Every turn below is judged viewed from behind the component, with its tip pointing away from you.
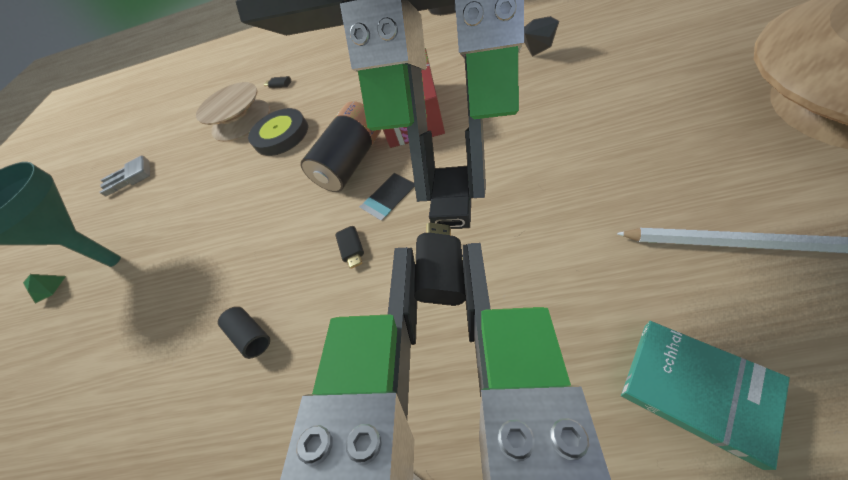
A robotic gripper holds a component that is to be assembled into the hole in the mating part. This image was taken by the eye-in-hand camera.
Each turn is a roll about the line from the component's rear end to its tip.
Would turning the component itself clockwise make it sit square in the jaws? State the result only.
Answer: no
